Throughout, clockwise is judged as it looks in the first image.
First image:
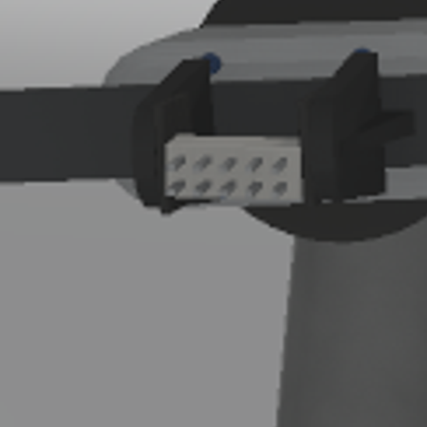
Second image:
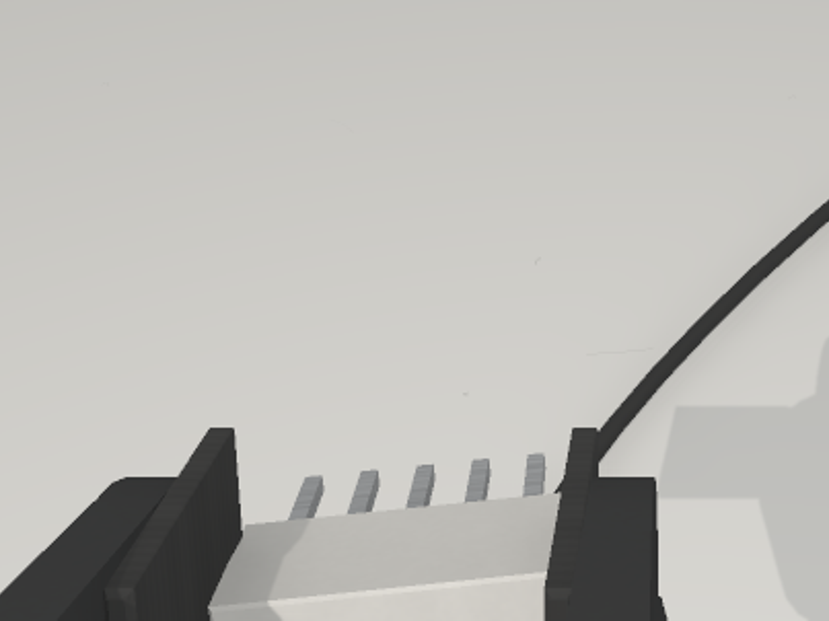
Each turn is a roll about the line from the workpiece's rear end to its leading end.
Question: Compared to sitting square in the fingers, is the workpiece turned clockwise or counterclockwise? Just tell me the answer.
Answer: Clockwise
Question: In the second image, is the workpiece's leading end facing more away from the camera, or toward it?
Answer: Away
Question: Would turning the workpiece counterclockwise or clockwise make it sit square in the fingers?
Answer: Counterclockwise
